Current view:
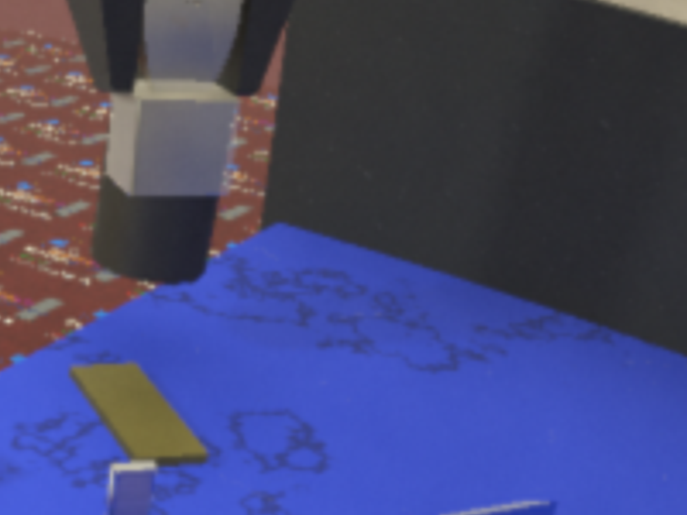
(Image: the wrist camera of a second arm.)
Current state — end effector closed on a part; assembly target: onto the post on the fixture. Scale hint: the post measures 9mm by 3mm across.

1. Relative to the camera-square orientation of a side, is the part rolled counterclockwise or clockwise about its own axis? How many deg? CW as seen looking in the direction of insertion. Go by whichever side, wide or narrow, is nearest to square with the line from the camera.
Counterclockwise, 24.1°
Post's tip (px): [134, 466]
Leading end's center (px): [167, 184]
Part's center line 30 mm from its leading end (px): [184, 21]
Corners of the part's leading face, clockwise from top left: [103, 173], [201, 173], [231, 196], [130, 197]
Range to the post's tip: 28.5 cm
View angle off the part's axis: 73.0°
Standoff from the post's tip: 57.6 mm
